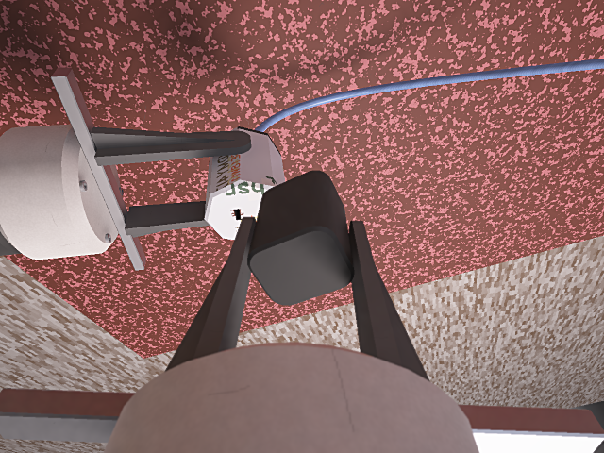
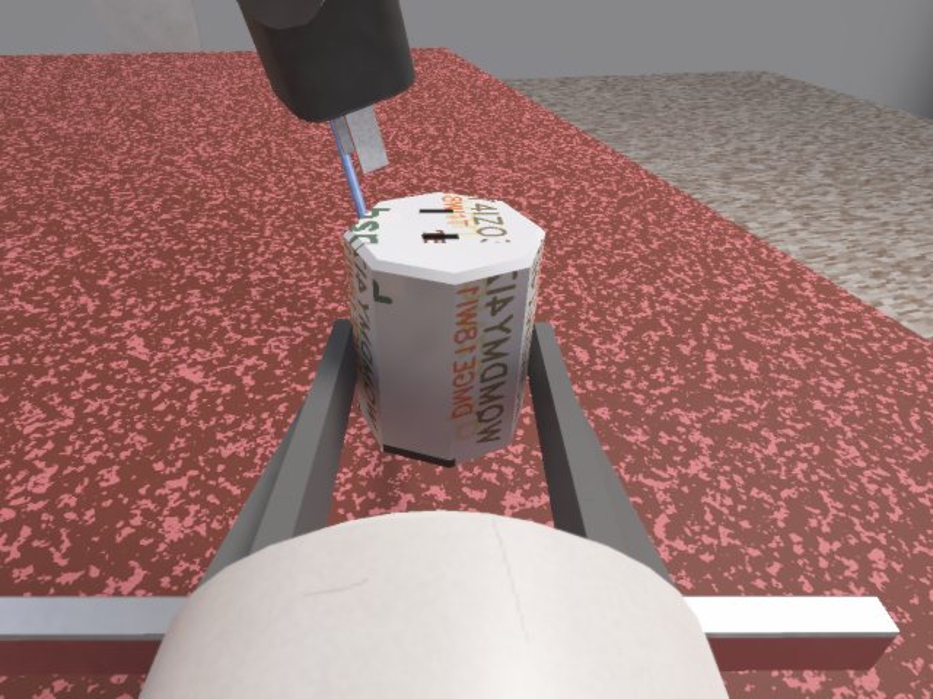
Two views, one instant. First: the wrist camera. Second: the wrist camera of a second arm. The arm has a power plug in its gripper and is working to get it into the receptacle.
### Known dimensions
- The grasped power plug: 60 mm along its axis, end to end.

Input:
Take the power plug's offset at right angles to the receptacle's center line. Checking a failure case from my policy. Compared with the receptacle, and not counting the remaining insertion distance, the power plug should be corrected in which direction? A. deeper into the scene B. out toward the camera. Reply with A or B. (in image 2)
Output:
B
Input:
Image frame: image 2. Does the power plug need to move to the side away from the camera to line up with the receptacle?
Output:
No
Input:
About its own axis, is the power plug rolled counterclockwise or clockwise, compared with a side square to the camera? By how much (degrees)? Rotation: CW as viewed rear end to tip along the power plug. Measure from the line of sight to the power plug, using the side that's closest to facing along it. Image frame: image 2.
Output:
14° counterclockwise
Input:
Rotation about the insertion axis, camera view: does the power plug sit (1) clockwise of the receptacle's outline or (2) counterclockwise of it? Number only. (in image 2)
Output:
2
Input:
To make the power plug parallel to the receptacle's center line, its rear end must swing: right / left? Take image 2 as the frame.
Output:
right
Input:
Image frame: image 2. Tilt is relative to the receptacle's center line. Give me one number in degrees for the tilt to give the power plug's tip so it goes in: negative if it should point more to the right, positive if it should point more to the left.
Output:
+13°
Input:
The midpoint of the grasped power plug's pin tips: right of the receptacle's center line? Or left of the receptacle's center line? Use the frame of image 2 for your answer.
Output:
left
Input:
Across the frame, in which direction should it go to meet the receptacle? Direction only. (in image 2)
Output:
right
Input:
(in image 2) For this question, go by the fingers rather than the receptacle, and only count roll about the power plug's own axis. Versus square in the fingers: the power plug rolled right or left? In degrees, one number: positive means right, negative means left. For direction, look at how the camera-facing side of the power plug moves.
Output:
28
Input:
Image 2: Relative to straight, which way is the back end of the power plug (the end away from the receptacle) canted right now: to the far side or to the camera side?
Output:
Camera side
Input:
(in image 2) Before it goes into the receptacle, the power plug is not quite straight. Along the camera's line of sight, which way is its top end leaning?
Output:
Toward the camera
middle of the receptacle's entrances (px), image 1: (250, 212)
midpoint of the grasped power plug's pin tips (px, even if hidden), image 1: (303, 187)
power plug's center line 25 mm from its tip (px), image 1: (302, 215)
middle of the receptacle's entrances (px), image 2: (438, 223)
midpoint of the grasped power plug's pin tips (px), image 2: (365, 159)
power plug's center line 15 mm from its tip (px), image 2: (346, 96)
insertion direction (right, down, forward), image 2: [-0.04, 0.81, 0.59]
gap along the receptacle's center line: 4.5 mm
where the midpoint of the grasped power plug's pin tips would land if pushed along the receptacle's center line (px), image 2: (366, 178)
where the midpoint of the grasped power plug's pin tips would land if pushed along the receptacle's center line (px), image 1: (302, 181)
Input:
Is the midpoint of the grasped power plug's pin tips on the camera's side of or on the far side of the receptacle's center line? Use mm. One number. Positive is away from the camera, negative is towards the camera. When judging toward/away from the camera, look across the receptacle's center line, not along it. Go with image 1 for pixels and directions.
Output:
-15.7
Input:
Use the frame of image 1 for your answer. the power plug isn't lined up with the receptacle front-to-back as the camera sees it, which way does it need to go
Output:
back, away from the camera
